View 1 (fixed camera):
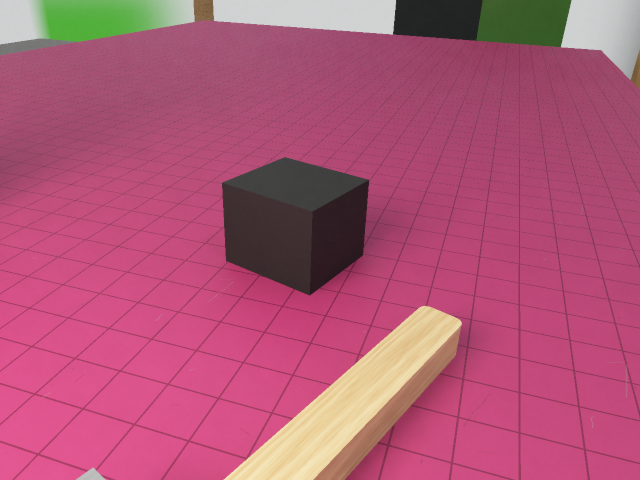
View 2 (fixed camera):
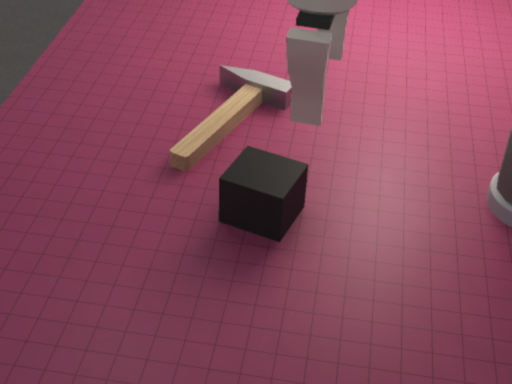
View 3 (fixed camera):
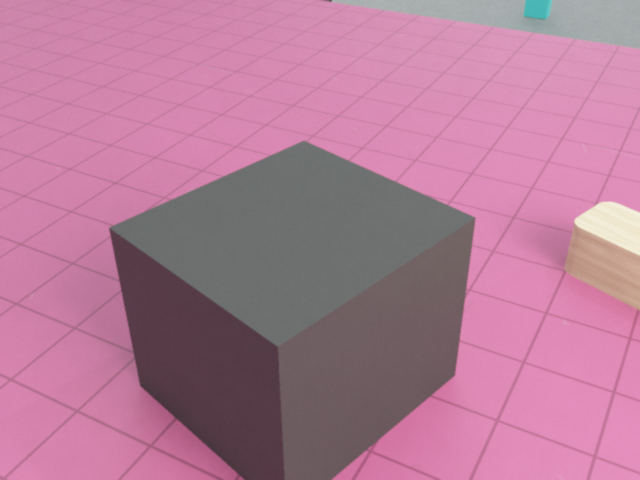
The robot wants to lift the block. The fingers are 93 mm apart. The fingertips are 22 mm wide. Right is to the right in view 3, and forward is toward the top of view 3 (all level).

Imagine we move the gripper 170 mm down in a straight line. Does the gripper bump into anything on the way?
No.
